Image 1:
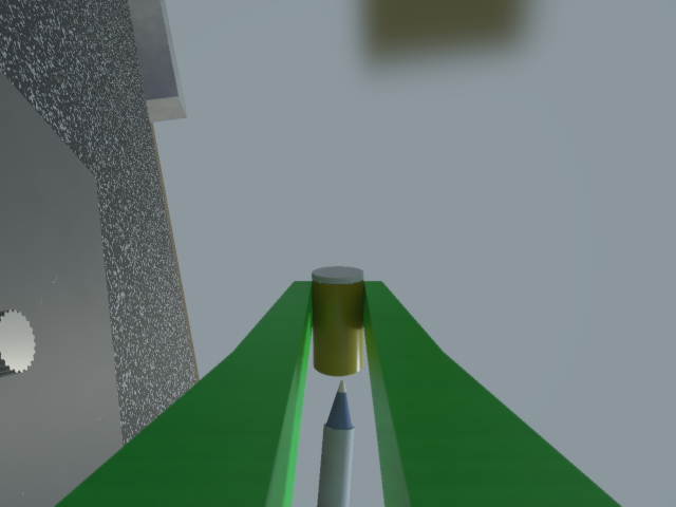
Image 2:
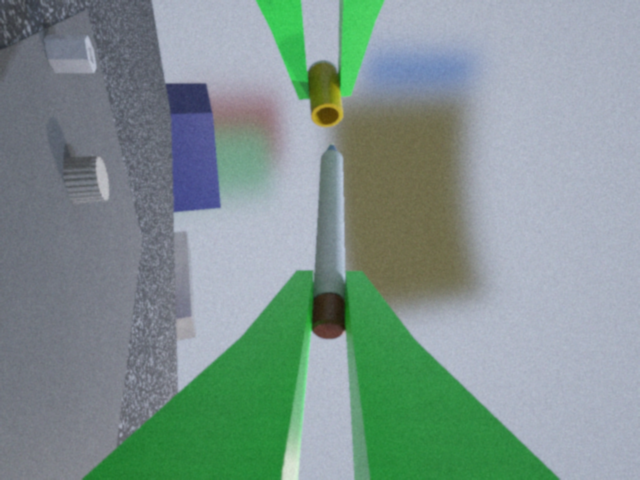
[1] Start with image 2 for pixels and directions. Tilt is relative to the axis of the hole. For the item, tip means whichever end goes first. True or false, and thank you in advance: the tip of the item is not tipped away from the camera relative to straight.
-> False

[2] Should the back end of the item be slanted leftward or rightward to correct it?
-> It should be slanted rightward.

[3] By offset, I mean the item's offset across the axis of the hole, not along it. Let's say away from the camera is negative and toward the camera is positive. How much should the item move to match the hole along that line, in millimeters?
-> +11 mm

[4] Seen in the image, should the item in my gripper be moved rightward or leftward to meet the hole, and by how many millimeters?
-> Leftward, 1 mm
